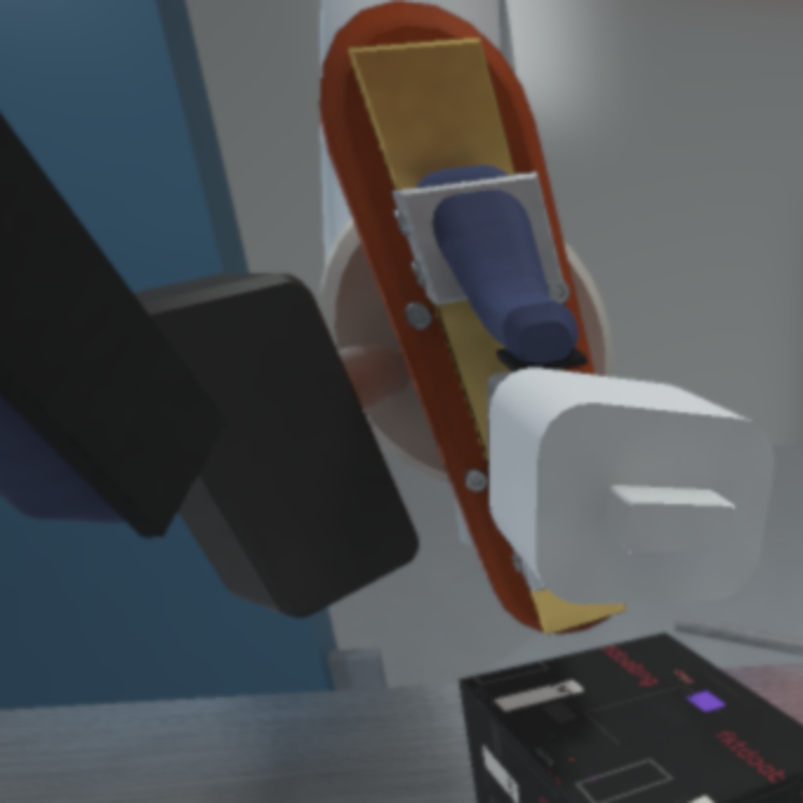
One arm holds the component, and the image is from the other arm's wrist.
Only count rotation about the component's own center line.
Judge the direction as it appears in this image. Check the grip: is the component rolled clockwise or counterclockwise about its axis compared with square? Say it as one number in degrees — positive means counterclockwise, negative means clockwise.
-18
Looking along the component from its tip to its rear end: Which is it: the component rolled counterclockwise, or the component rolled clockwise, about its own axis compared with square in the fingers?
clockwise
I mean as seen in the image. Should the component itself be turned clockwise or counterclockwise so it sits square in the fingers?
counterclockwise
